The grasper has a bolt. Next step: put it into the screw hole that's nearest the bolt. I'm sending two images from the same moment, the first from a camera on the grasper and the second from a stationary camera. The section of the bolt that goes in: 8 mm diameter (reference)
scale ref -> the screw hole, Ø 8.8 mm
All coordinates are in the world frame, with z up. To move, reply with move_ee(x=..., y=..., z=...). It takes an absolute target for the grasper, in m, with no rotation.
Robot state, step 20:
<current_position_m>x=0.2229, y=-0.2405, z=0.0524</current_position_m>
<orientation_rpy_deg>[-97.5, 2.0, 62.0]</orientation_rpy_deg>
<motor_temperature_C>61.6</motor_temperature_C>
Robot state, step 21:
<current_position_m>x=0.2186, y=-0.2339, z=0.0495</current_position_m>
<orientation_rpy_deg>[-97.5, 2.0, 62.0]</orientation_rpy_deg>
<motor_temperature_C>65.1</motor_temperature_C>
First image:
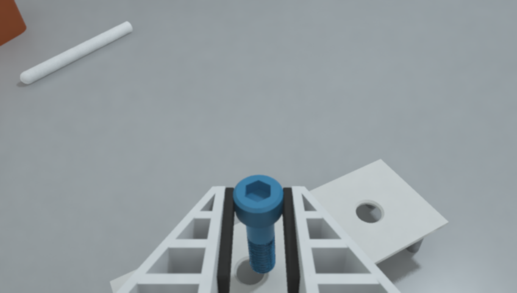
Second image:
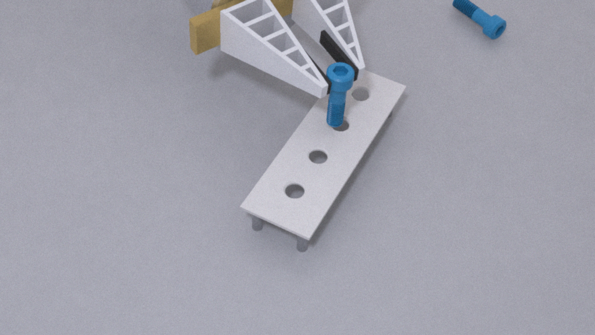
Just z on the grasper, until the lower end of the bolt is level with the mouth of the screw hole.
move_ee(x=0.2186, y=-0.2339, z=0.0456)
